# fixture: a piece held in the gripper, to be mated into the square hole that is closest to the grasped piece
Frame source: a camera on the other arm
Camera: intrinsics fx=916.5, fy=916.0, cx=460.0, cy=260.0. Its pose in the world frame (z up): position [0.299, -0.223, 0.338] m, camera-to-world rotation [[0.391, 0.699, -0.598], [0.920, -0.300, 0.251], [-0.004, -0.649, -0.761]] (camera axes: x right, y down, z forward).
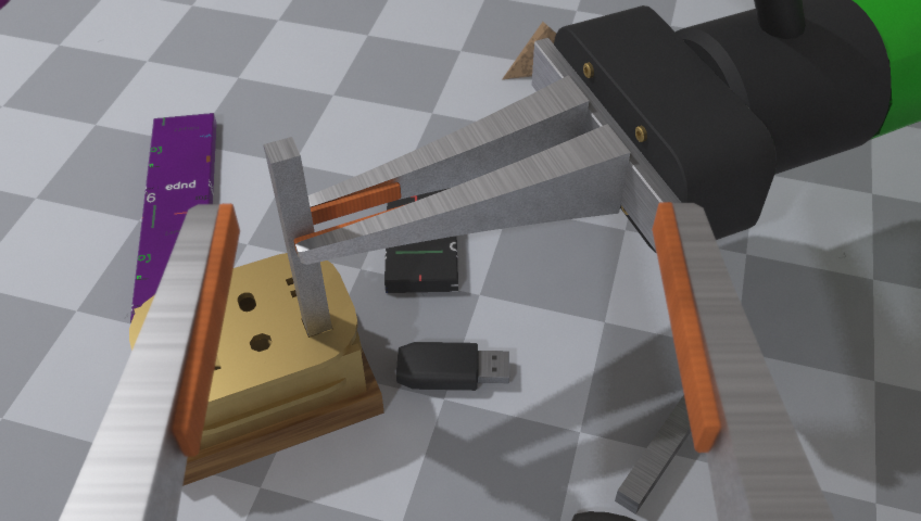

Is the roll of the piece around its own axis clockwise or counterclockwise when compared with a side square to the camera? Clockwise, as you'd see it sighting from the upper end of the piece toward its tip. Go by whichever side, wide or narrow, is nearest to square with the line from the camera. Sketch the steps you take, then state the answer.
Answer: Across its tip, its midline runs from [305, 327] to [328, 319]
Square to the camera, that would run from [304, 326] to [329, 321]
So it's rolled about 8° counterclockwise
So: counterclockwise

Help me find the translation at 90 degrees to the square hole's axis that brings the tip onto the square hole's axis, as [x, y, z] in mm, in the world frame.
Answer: [0.0, 0.0, 0.0]

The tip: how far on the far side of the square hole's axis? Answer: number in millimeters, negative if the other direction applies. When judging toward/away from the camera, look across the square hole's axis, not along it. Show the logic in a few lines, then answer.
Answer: Tip at [317, 323], square hole at [317, 323]
Gap along the axis ≈ 0.2 mm
Pushed straight in, it lands at [317, 324]
Its miss has a component of 0.1 px towards the camera
Scale that way ≈ 2.32 px/mm
Offset = 0.1 / 2.32 = 0.0 mm
So: 0.0

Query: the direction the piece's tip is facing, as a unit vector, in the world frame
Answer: [0.00, 0.00, -1.00]

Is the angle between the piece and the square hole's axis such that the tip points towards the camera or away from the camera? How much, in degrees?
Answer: 0°

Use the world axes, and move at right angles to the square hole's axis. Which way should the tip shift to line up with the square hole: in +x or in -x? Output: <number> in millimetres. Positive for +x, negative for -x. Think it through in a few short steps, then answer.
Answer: Move right ≈ 0.0 mm, along [0.14, 0.99, 0.00]
Move away from the camera ≈ 0.0 mm, along [-0.99, 0.14, 0.00]
x: 0.0 × 0.14 + 0.0 × -0.99 = 0.0 mm
So: 0.0
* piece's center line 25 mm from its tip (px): [307, 277]
